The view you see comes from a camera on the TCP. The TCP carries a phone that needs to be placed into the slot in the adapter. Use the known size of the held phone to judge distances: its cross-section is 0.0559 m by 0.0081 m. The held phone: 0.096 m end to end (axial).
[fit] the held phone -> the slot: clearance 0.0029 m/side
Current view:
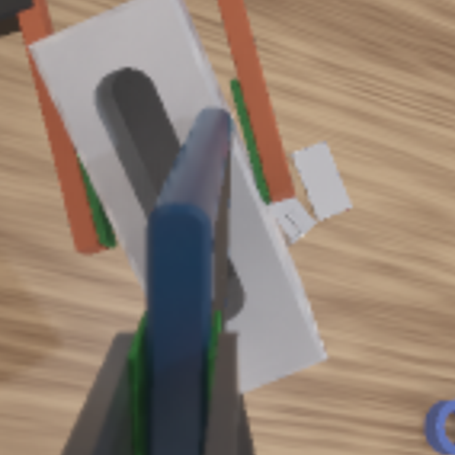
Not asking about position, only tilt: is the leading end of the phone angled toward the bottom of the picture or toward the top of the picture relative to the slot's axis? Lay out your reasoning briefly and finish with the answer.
Leading end at [211, 232]
50 mm back along its center line: [197, 303]
If it were straight, that would be at [209, 289]
The difference has a component of 13.5 px toward the bottom of the picture
At about 5.49 px/mm, that's 13.5 / 5.49 = 2.5 mm
Its rear end leans asin(2.5 / 50) = 3° that way, so its leading end points toward the top of the picture
So: up

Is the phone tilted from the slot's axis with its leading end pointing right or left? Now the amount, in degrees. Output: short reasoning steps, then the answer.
Leading end at [211, 232]
50 mm back along its center line: [197, 303]
If it were straight, that would be at [209, 289]
The difference has a component of 12.1 px left
At about 5.71 px/mm, that's 12.1 / 5.71 = 2.1 mm
Its rear end leans asin(2.1 / 50) = 2° that way, so its leading end points right
So: 2° right

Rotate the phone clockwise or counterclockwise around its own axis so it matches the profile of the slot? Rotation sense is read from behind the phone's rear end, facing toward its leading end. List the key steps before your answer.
Across its leading end, its midline runs from [197, 232] to [224, 233]
Matched to the slot, that would run from [198, 237] to [223, 227]
So it's rolled about 25° clockwise
So: counterclockwise

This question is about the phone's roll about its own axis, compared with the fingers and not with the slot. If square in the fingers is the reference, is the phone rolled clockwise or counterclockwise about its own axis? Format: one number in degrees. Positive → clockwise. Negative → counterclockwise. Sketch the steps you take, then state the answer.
Across its leading end, its midline runs from [197, 232] to [224, 233]
Square in the fingers, that would run from [197, 232] to [224, 232]
So it's rolled about 2° clockwise
So: 2

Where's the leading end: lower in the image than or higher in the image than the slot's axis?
lower
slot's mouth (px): [172, 201]
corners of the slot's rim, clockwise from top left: [84, 84], [143, 59], [252, 309], [198, 332]
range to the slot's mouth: 21.3 cm

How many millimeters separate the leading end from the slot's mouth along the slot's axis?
Unclear when looking along the axis: about 0 to 12 mm. A look from the side would help.
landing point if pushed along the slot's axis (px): [211, 230]
